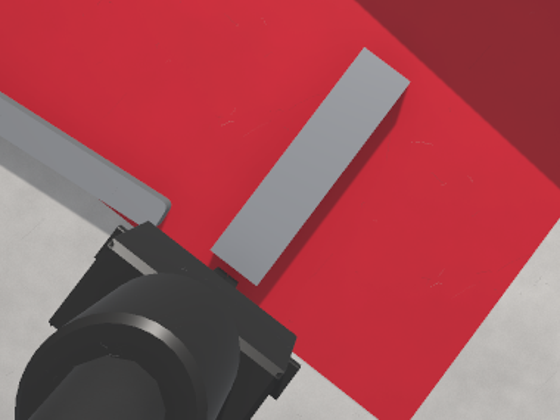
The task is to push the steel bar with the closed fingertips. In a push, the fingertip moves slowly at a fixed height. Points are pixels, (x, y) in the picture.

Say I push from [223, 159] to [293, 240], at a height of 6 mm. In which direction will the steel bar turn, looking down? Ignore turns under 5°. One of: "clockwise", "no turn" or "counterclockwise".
counterclockwise
